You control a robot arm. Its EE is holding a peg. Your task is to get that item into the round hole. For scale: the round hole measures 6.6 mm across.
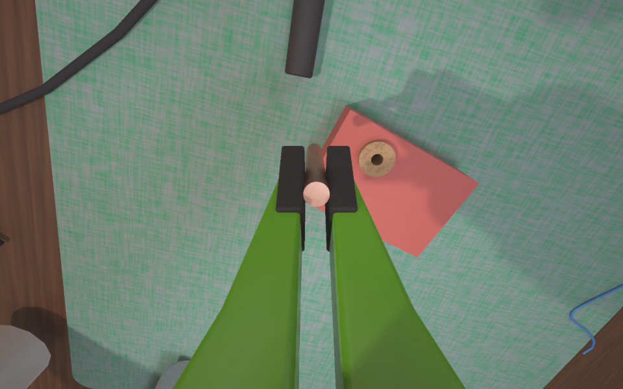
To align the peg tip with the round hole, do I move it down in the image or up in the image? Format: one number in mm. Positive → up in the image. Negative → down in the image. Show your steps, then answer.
Tip at (314, 150), round hole at (377, 159)
Gap along the axis ≈ 36.2 mm
Pushed straight in, it lands at (315, 133)
Its miss has a component of 25.6 px up in the image
Scale that way ≈ 1.84 px/mm
Offset = 25.6 / 1.84 = 13.9 mm
So: -13.9

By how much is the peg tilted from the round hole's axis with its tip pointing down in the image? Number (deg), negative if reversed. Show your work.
Tip at (314, 150)
50 mm back along its center line: (316, 189)
If it were straight, that would be at (310, 201)
The difference has a component of 11.8 px up in the image
At about 3.86 px/mm, that's 11.8 / 3.86 = 3.1 mm
Its back end leans asin(3.1 / 50) = 4° that way, so its tip points down in the image
So: 4

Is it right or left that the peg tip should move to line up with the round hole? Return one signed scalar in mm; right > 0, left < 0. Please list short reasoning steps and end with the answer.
Tip at (314, 150), round hole at (377, 159)
Gap along the axis ≈ 36.2 mm
Pushed straight in, it lands at (315, 133)
Its miss has a component of 63.1 px left
Scale that way ≈ 1.87 px/mm
Offset = 63.1 / 1.87 = 33.7 mm
So: 33.7

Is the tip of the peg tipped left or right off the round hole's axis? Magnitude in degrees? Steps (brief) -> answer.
Tip at (314, 150)
50 mm back along its center line: (316, 189)
If it were straight, that would be at (310, 201)
The difference has a component of 5.5 px right
At about 4.21 px/mm, that's 5.5 / 4.21 = 1.3 mm
Its back end leans asin(1.3 / 50) = 1° that way, so its tip points left
So: 1 deg left
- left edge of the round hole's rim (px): (371, 159)
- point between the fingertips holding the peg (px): (315, 171)
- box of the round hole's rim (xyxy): [371, 153, 383, 165]
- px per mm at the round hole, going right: 1.8
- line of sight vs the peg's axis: 10 deg
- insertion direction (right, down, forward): [0.03, -0.39, 0.92]
